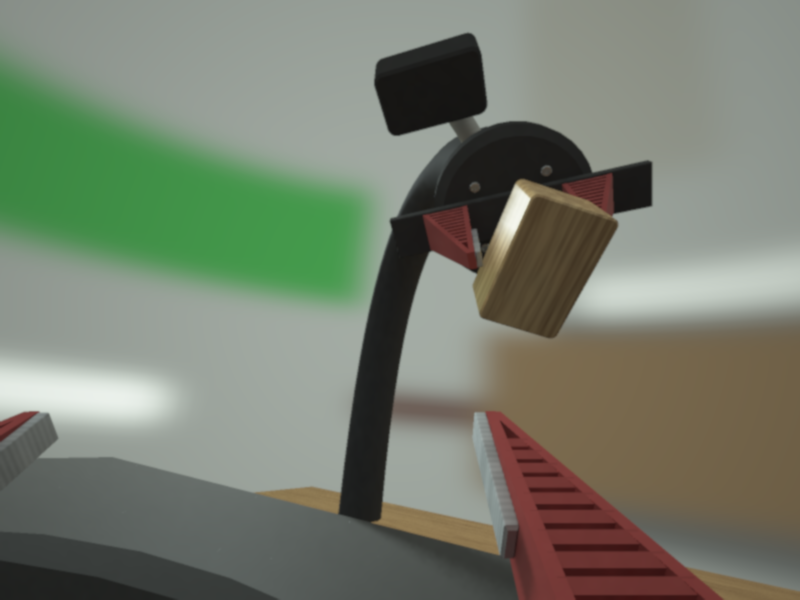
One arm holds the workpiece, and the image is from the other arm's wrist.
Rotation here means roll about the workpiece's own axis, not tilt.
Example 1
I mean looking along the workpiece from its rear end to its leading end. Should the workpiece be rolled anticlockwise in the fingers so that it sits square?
No
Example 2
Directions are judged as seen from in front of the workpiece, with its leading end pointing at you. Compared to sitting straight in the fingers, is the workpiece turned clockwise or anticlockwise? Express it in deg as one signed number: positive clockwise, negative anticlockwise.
+31
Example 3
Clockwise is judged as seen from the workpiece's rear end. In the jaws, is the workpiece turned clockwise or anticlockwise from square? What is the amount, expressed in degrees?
31 degrees anticlockwise
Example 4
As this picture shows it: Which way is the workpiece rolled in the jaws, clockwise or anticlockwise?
Clockwise
